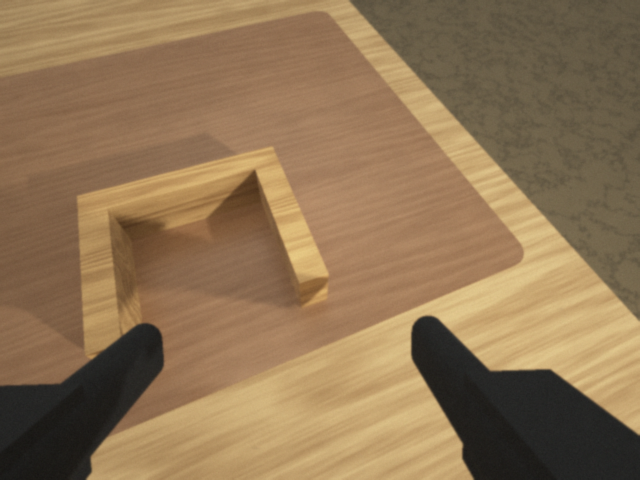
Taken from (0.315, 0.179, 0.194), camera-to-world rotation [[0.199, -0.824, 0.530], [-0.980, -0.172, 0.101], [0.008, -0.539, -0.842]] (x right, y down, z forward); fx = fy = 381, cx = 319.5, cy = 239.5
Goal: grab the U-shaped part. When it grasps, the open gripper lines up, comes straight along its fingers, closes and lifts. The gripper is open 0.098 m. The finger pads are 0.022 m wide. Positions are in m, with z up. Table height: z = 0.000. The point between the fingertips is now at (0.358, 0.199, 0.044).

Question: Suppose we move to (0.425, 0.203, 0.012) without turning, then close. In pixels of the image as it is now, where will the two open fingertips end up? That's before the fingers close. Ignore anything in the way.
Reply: (226, 247) and (400, 243)

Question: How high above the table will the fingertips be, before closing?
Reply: 0.012 m

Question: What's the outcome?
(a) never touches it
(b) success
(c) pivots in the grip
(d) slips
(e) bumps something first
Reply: b

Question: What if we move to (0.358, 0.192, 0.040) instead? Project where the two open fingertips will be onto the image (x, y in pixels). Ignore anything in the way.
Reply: (183, 354) and (425, 347)
